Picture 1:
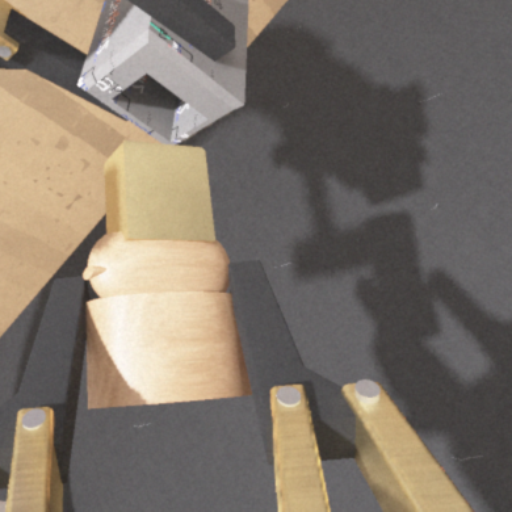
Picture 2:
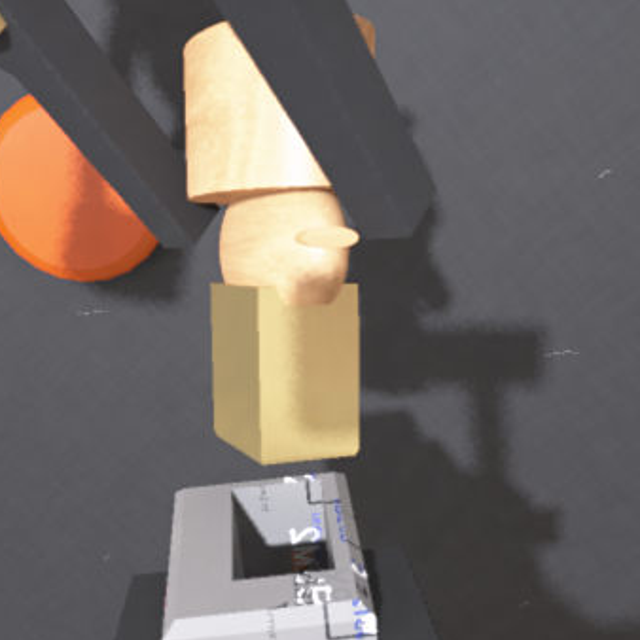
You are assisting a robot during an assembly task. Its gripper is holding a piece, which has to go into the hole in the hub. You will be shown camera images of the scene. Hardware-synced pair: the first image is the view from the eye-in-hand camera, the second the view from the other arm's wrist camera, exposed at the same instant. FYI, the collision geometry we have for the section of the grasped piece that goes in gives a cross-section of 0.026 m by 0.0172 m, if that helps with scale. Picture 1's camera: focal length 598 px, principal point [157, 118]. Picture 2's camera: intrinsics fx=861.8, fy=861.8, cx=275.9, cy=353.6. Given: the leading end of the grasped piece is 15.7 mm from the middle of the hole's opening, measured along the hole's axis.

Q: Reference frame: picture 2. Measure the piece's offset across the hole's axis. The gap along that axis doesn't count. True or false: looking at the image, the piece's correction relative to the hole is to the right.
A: False
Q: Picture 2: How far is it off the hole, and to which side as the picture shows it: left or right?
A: 2.1 mm to the right
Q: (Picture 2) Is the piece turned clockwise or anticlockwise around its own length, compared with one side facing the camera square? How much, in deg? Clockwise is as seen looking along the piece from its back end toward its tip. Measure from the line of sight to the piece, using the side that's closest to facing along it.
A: 21° anticlockwise
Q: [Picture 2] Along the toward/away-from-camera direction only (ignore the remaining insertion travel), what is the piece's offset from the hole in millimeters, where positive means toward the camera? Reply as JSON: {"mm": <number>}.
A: {"mm": -2.3}
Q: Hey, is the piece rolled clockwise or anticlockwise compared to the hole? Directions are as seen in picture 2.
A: anticlockwise
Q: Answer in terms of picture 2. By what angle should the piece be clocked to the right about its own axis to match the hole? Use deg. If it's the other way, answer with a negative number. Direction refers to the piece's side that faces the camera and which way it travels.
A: -19
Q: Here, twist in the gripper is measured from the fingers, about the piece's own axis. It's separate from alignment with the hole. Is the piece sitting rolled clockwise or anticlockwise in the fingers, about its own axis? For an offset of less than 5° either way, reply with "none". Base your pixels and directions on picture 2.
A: clockwise
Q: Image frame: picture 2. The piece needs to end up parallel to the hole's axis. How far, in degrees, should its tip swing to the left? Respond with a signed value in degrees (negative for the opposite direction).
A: -5
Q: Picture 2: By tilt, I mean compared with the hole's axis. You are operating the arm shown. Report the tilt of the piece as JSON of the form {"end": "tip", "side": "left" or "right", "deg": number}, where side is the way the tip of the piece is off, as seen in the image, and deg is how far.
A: {"end": "tip", "side": "left", "deg": 5}
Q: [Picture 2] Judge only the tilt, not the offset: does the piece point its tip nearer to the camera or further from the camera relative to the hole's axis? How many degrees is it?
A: 20° nearer
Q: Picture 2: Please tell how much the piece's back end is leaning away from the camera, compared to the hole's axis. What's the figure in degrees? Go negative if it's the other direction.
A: 20
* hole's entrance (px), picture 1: [159, 109]
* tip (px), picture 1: [153, 154]
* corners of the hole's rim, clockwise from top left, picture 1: [110, 99], [146, 73], [208, 119], [170, 142]
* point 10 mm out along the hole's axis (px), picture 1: [155, 133]
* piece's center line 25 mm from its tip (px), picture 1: [159, 235]
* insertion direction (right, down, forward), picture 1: [0.13, -0.73, 0.67]
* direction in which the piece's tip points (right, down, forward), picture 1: [-0.07, -0.90, 0.42]
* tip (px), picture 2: [282, 445]
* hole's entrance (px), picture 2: [279, 526]
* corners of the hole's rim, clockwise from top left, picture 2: [231, 488], [320, 479], [335, 569], [231, 581]
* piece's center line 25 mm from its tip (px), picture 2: [280, 302]
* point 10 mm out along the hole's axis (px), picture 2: [274, 481]
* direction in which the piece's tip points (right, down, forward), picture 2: [0.02, 0.99, 0.11]
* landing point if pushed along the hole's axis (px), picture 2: [290, 517]
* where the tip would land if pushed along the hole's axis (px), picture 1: [160, 116]
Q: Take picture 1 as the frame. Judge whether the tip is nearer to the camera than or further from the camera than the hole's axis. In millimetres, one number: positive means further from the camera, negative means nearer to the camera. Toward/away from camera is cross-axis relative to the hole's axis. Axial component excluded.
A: 3.1
